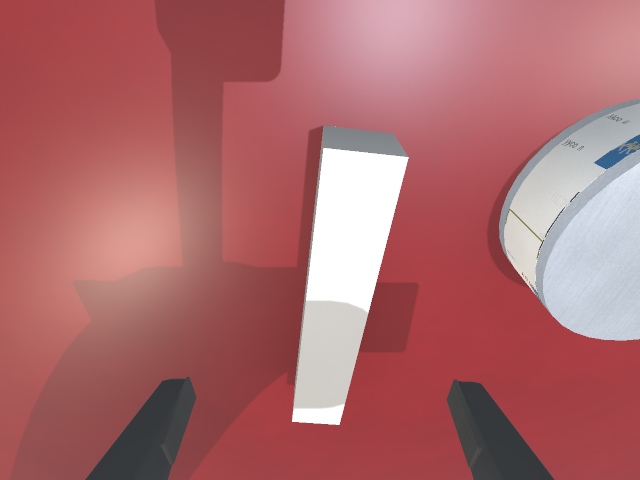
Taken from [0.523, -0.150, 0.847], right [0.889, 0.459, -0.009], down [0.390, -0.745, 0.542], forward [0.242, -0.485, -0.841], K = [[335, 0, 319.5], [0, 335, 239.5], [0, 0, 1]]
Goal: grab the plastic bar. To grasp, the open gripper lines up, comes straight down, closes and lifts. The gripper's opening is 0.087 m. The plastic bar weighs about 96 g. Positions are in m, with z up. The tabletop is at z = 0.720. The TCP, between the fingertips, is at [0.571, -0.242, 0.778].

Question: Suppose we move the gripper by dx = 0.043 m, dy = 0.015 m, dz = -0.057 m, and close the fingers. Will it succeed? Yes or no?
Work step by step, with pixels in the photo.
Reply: Open fingertips: [325, 289] and [502, 290]
Their height above the table: 0.001 m
Way in: a finger hits the plastic bar at [325, 319].
Answer: No
